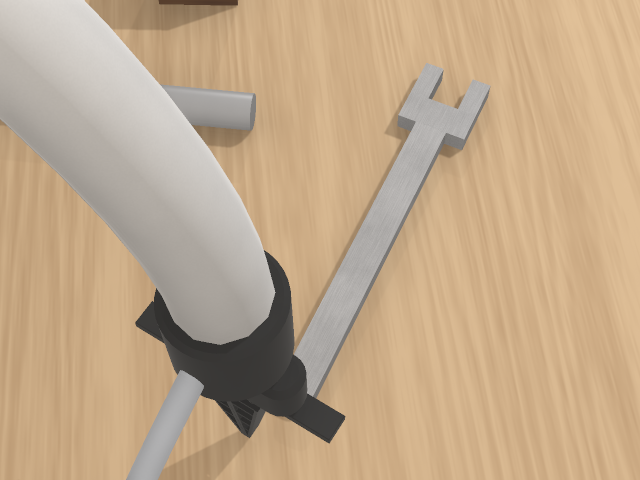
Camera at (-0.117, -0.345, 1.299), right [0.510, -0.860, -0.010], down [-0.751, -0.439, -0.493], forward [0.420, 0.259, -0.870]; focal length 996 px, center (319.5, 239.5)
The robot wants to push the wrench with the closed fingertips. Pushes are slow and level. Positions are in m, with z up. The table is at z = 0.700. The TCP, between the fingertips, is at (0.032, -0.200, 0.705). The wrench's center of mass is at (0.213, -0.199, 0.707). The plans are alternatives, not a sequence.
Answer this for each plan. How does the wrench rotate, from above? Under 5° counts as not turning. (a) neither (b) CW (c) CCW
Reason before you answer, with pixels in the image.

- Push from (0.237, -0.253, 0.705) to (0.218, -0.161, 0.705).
Center of mass: (390, 210)
Path: (474, 220) to (346, 184)
Looking along the push, its line passes 0.012 m right of the center of mass.
Pushing on the right turns it counterclockwise.
Answer: c

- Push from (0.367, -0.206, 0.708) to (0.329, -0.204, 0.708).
Center of mass: (390, 210)
Path: (495, 63) to (471, 97)
The line of the push goes through the center of mass.
That leaves almost no lever to turn it.
Answer: a
